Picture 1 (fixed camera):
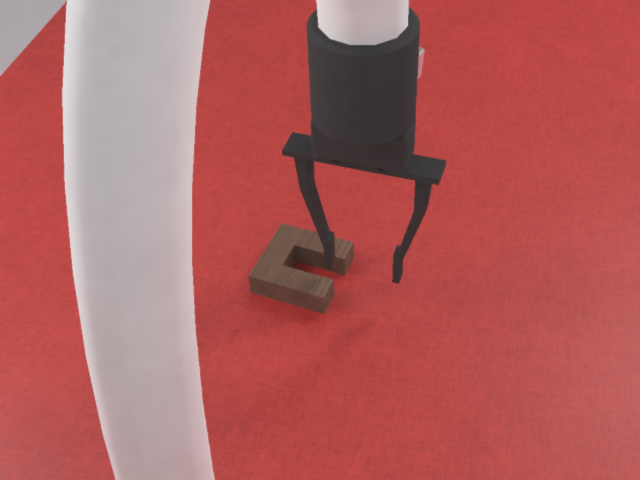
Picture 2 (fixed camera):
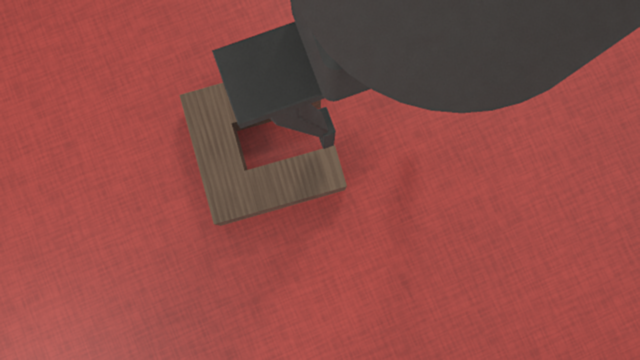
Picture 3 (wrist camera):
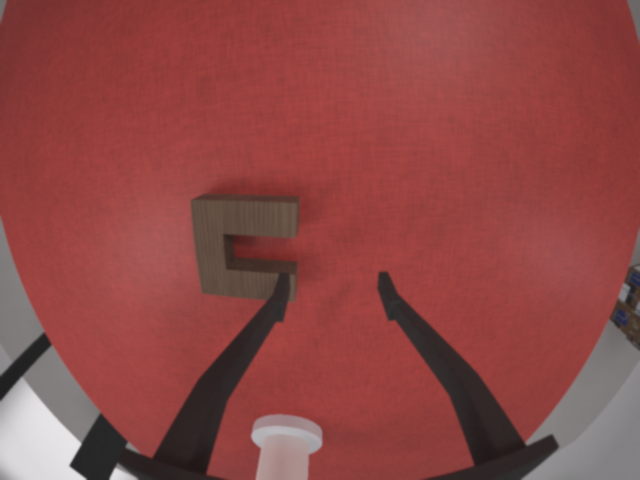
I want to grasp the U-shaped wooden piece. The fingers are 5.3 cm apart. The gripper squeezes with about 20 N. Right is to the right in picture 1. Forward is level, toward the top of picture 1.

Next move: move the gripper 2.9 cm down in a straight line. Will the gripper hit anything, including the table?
Yes
